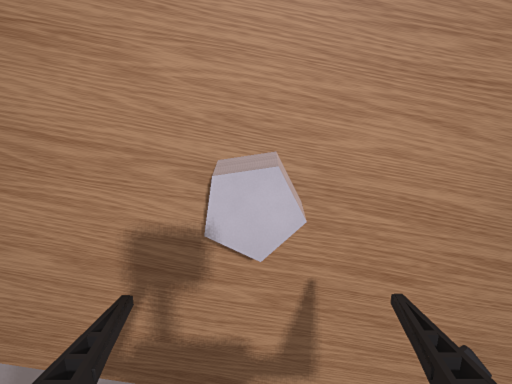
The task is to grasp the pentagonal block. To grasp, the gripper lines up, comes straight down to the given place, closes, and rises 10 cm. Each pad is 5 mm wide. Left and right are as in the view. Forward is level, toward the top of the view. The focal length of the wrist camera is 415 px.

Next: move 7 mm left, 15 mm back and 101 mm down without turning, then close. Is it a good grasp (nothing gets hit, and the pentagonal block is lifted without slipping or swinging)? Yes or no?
No

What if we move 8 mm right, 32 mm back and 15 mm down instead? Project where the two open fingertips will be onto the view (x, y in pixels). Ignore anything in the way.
[164, 339] and [390, 338]

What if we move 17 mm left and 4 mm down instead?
[96, 293] and [347, 292]

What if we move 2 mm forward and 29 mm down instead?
[150, 261] and [373, 260]

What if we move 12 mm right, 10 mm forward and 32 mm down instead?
[174, 243] and [397, 242]
